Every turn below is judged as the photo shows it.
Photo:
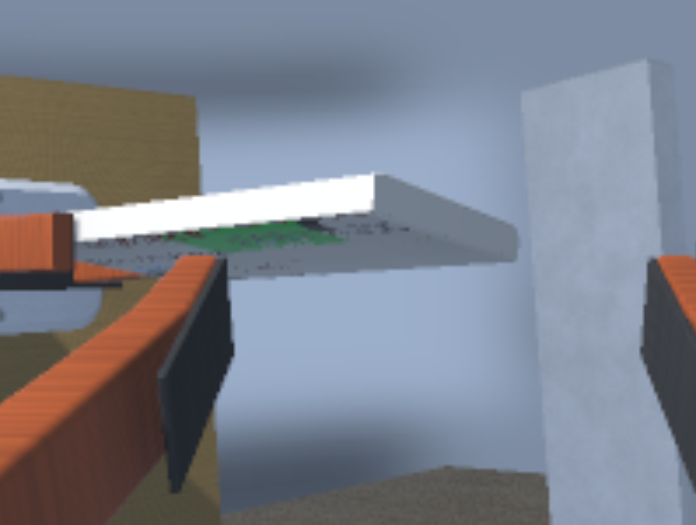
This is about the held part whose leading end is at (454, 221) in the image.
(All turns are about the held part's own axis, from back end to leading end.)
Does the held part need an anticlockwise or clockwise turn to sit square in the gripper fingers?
Anticlockwise

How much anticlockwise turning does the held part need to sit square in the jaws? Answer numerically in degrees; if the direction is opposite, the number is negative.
9
